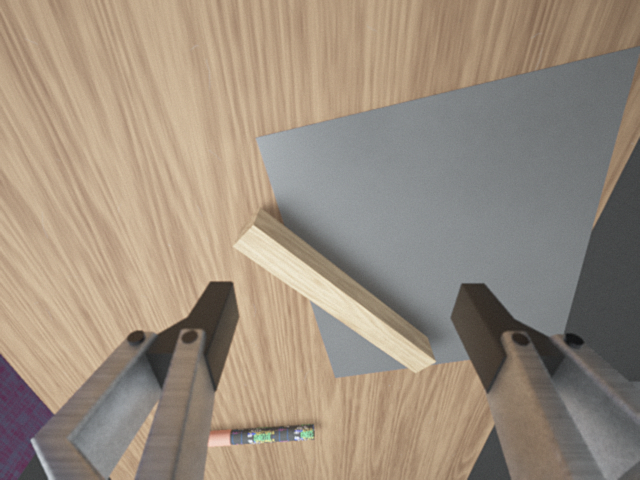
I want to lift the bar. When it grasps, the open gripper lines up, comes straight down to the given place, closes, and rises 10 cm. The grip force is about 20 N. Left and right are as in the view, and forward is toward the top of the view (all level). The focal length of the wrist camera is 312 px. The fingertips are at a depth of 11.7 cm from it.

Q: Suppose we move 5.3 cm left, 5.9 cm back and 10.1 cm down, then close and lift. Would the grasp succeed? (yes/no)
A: no

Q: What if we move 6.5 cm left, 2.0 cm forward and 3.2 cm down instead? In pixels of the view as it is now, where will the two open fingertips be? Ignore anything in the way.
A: (94, 212) and (286, 214)

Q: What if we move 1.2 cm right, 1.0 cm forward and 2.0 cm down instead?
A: (272, 248) and (471, 249)

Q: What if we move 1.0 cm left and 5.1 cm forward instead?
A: (176, 169) and (460, 171)

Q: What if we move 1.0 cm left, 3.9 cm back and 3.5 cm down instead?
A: (243, 308) and (395, 309)

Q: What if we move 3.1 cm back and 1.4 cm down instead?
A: (253, 328) and (428, 329)

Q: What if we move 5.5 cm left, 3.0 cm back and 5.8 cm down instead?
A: (171, 268) and (312, 269)

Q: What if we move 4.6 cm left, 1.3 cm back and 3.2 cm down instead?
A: (161, 273) and (331, 274)

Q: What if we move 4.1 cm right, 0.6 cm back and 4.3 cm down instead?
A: (340, 249) and (504, 250)
